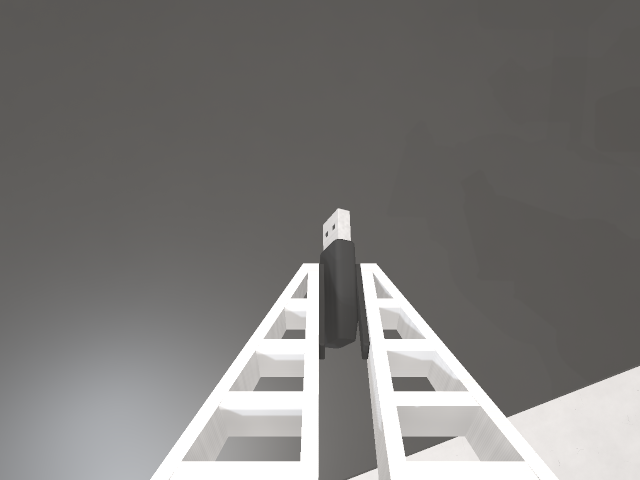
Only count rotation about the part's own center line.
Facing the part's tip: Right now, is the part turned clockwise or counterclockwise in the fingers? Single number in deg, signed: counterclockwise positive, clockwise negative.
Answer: 24
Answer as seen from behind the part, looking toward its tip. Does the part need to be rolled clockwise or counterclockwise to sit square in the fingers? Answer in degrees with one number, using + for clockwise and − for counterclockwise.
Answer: -24
